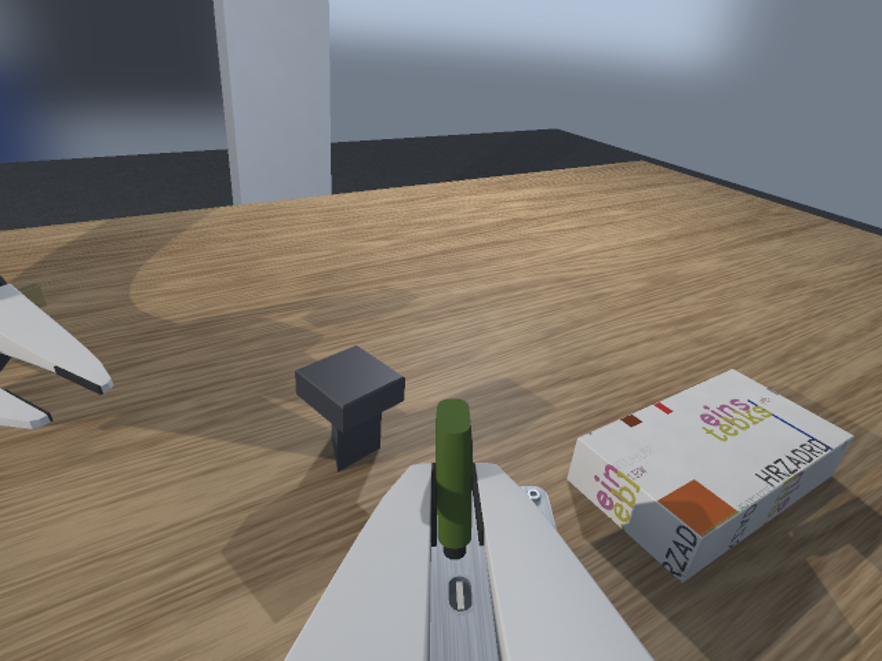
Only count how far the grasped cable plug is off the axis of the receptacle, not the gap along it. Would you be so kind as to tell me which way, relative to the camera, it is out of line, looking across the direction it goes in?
Away from the camera
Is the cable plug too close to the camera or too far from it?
Too far
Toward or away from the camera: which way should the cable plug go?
Toward the camera
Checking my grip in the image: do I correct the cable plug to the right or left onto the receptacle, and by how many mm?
Right, 2.0 mm
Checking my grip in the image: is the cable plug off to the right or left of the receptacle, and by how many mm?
Left, 2.0 mm
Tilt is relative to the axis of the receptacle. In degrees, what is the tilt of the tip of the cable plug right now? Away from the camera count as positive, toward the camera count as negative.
-2°
